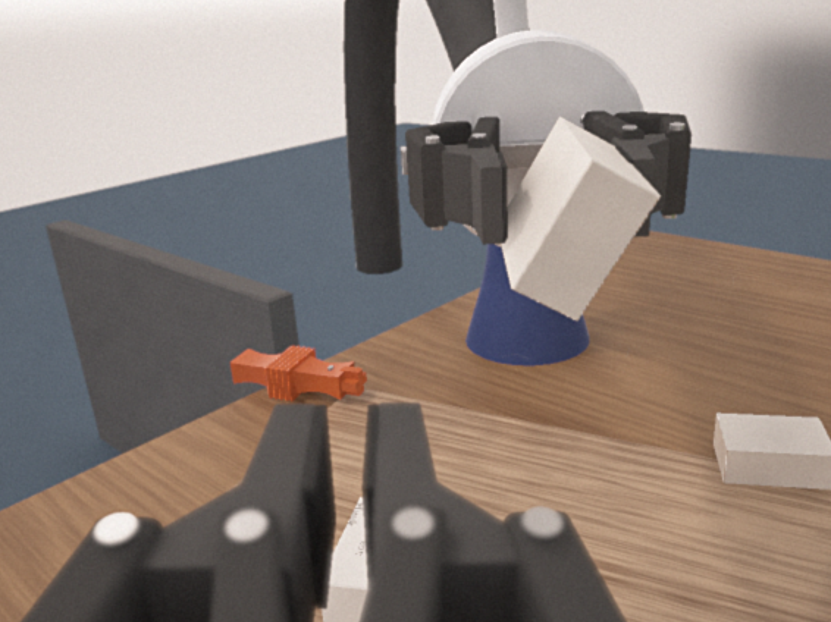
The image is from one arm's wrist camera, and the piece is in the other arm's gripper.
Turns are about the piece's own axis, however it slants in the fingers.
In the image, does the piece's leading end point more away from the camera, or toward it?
toward

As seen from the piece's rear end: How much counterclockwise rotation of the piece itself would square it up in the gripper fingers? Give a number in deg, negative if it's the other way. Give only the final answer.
-30

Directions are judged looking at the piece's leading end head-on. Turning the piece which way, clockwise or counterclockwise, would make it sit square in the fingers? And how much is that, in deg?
30 degrees counterclockwise

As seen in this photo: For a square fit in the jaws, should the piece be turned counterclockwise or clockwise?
counterclockwise

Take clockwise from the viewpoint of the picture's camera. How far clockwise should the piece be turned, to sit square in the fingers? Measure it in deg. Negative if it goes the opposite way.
-30
